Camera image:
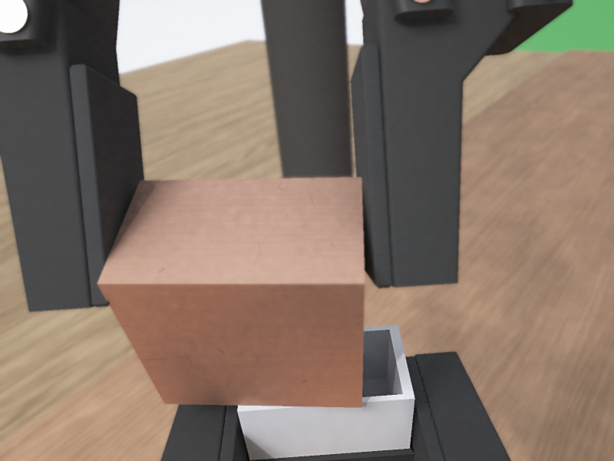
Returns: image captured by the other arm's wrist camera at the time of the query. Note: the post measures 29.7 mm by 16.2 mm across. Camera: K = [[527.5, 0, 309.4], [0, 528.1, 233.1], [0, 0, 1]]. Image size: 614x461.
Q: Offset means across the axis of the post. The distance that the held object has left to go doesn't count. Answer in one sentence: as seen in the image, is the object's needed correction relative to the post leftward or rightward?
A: Its needed correction is rightward.

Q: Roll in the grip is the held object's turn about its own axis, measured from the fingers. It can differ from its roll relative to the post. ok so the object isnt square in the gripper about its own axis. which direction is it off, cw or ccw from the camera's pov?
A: cw

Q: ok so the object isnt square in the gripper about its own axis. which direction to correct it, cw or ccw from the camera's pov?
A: ccw

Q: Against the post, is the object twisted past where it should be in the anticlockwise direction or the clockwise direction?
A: clockwise

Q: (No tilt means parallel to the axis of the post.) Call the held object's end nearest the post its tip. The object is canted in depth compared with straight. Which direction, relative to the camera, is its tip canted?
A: Away from the camera

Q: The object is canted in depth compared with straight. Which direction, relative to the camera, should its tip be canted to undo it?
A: Toward the camera

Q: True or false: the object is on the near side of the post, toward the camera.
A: False
